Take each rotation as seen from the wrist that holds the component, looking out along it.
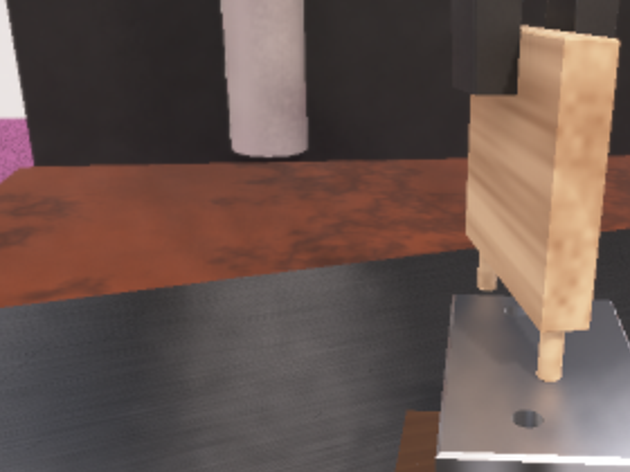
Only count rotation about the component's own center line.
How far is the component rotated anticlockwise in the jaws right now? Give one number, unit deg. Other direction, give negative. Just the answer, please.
-7

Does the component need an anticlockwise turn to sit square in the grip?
Yes
